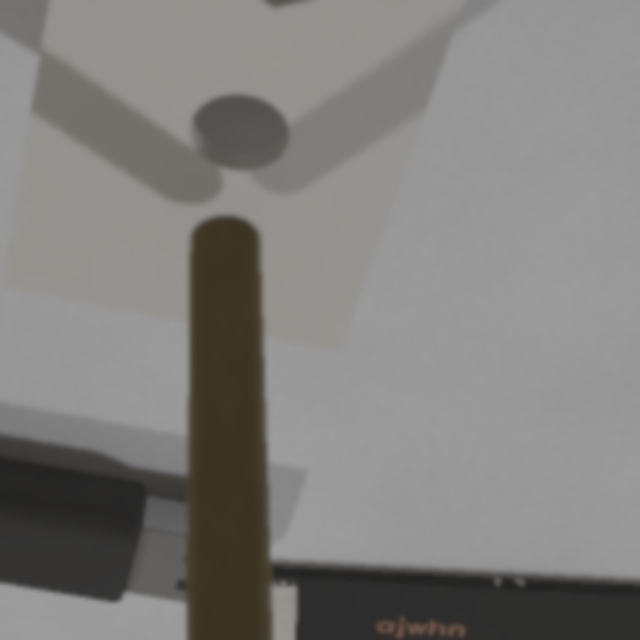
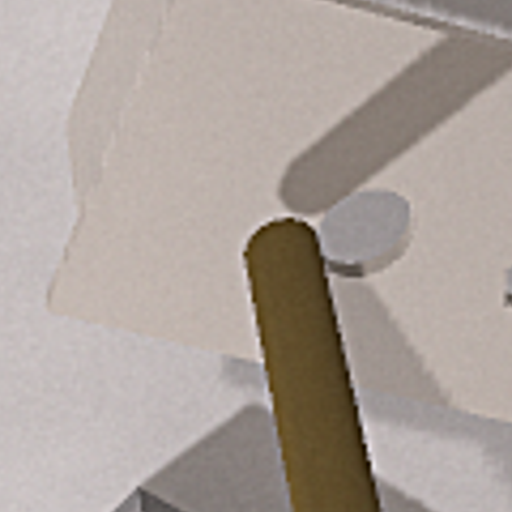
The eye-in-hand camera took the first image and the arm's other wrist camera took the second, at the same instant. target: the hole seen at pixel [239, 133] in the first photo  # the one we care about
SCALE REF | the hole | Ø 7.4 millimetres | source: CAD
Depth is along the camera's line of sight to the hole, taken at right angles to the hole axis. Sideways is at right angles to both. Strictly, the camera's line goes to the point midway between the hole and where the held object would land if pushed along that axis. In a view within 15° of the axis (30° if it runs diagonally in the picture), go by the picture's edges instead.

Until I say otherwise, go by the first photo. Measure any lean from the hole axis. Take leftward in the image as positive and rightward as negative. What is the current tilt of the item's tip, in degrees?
5.0°

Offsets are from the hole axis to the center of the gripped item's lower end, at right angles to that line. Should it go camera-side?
Yes.
